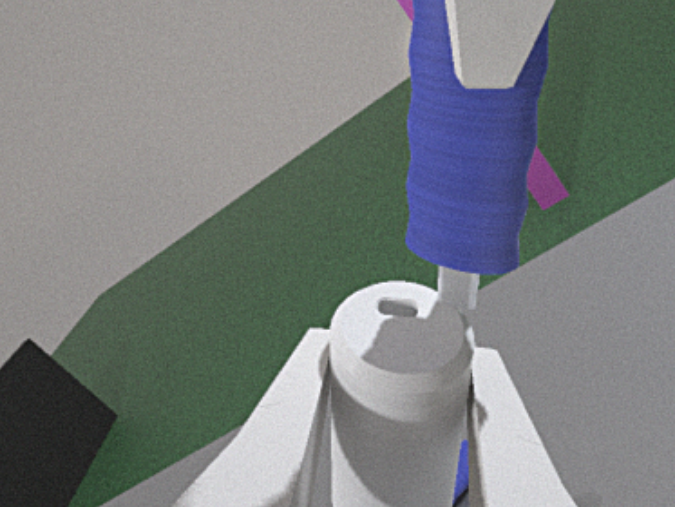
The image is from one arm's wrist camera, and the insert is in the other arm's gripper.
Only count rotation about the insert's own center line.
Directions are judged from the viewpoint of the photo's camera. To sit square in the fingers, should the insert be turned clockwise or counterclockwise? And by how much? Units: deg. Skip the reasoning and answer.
23.2° counterclockwise
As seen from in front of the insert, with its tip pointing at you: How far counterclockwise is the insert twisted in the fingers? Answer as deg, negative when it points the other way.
23.2
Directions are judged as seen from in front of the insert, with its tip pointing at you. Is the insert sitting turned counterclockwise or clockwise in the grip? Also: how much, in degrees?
23.2° counterclockwise
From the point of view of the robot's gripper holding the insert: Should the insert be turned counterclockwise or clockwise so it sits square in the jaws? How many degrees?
23.2° counterclockwise
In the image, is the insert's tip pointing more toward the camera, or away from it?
Away
